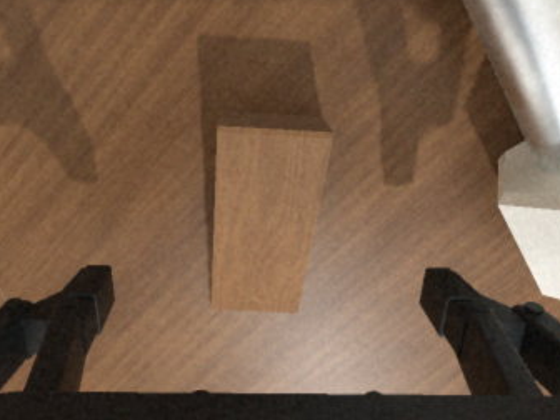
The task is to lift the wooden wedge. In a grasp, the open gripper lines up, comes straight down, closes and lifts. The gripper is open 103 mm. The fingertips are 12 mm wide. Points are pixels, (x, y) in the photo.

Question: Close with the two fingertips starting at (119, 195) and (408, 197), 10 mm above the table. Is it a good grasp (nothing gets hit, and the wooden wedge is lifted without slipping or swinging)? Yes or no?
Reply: Yes
